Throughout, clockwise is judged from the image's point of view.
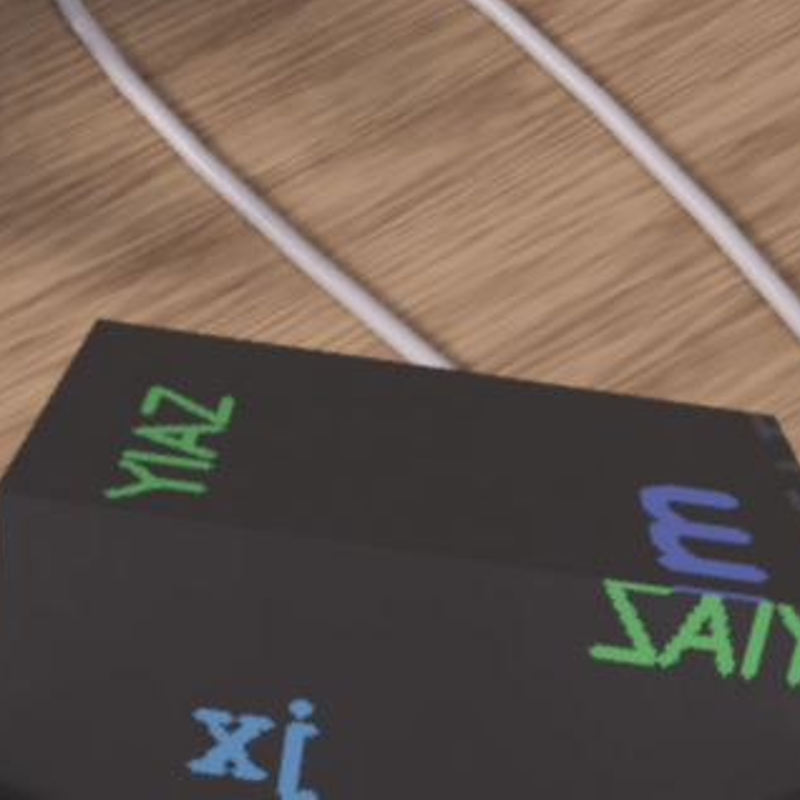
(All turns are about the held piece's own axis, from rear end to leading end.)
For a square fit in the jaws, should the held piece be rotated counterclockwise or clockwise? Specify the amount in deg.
counterclockwise, 9°
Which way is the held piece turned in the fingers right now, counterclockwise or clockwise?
clockwise
